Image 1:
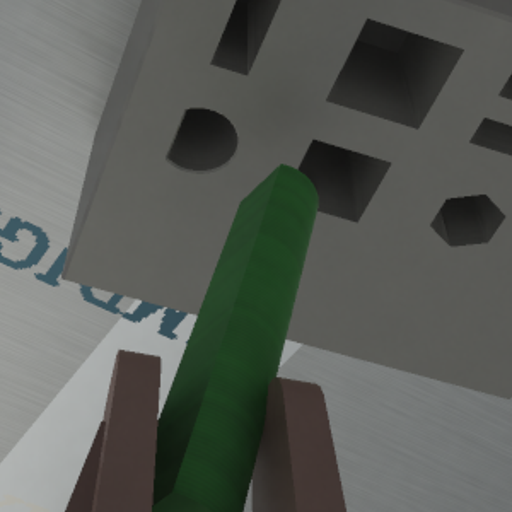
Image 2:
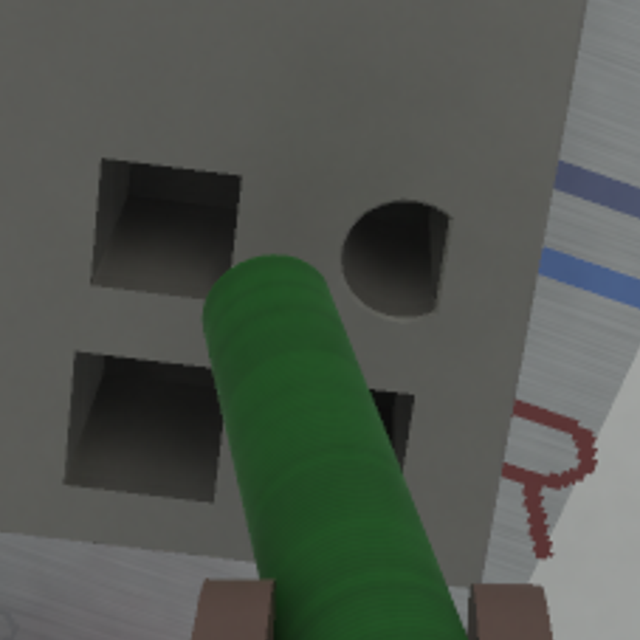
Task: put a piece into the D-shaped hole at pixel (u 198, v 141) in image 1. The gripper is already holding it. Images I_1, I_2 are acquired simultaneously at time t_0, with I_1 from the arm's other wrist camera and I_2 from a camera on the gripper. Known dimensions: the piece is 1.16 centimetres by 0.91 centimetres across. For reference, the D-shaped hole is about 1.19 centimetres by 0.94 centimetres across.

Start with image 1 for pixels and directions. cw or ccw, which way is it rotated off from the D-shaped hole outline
cw
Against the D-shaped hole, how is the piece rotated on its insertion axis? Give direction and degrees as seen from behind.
Clockwise 17.2°
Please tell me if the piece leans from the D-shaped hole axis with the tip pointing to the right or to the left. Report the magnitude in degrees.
12.4° right
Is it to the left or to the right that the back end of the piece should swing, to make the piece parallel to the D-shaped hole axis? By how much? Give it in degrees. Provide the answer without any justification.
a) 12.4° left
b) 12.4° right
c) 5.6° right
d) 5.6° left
b
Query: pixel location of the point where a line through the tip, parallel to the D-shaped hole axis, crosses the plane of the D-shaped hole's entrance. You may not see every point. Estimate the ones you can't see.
[276, 153]
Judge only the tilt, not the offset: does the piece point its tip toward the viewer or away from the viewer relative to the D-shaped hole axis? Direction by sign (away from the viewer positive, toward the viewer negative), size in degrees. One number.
5.0
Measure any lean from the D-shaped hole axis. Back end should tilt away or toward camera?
away
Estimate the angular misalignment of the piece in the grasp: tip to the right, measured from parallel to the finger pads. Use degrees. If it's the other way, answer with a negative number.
13.2
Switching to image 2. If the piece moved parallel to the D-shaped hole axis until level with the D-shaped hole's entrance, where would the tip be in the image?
[276, 264]
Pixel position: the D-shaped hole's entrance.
[405, 261]
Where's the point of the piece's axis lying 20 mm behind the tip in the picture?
[310, 447]
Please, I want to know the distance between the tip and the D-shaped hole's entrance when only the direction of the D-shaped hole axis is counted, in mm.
10.0
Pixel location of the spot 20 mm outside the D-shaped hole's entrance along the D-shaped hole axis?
[408, 370]
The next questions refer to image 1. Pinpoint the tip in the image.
[278, 197]
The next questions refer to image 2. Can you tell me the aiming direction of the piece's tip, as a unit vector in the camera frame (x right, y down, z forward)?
[-0.21, -0.32, 0.92]
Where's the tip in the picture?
[268, 314]
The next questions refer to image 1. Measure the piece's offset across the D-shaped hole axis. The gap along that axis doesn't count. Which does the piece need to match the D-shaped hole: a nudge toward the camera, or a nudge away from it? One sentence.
It needs a nudge toward the camera.
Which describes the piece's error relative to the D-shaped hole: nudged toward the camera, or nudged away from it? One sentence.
It's nudged away from the camera.
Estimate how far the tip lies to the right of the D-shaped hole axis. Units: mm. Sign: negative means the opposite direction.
11.8
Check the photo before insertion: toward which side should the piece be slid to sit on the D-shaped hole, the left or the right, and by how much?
The left, 11.8 mm
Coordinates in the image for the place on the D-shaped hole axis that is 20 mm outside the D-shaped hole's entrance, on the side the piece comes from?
[191, 233]
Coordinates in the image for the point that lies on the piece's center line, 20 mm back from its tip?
[248, 291]
